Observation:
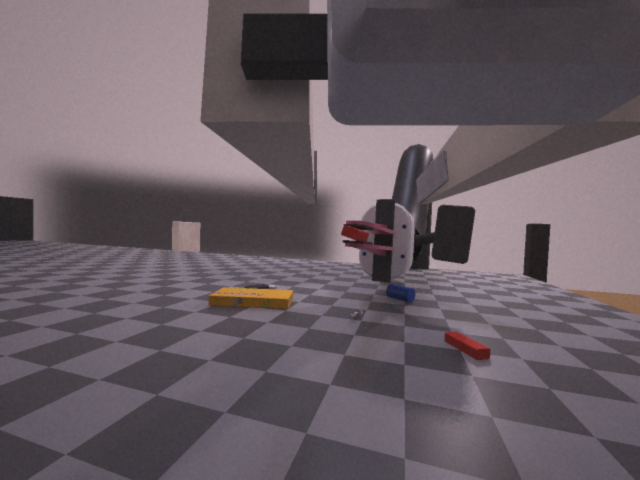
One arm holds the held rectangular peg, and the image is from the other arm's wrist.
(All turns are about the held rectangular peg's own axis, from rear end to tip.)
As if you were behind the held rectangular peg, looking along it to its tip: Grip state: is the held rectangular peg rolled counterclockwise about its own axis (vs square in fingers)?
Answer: Yes

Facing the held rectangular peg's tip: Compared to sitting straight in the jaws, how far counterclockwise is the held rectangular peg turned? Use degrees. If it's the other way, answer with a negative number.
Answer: -17

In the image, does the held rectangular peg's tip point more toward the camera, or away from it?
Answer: Toward

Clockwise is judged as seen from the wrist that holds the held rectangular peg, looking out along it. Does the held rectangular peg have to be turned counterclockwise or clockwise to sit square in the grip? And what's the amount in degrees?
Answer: Clockwise, 17 degrees

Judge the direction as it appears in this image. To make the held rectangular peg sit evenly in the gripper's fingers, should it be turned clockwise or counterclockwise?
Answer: Counterclockwise
